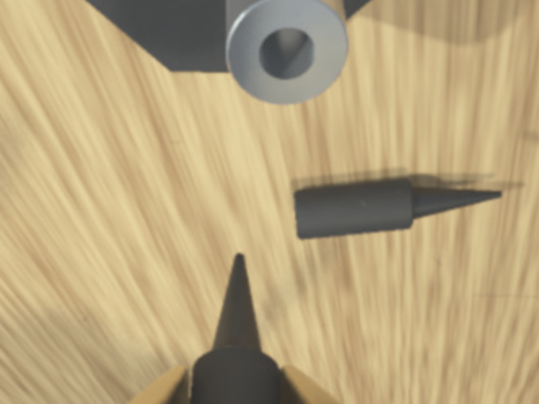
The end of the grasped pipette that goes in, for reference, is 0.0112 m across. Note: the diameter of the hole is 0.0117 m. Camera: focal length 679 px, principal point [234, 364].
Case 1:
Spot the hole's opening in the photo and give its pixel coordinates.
[287, 54]

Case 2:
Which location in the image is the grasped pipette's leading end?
[239, 256]

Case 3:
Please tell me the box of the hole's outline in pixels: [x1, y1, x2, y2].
[258, 27, 315, 79]

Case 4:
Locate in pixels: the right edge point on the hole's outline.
[315, 53]

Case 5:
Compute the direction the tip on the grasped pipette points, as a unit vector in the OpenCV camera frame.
[0.03, -0.83, 0.56]

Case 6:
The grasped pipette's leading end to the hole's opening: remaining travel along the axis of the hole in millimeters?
30 mm

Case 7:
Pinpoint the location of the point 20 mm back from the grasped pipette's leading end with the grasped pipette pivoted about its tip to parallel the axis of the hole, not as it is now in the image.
[239, 332]

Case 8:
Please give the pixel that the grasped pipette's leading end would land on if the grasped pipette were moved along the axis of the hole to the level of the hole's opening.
[239, 161]

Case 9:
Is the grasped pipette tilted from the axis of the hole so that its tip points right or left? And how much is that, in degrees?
1° right

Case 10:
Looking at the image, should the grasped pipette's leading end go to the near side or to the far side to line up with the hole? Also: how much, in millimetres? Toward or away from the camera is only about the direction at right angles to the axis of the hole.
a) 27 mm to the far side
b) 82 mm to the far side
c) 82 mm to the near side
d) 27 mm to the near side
d

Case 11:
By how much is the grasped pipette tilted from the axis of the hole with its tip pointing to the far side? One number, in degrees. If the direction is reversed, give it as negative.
3
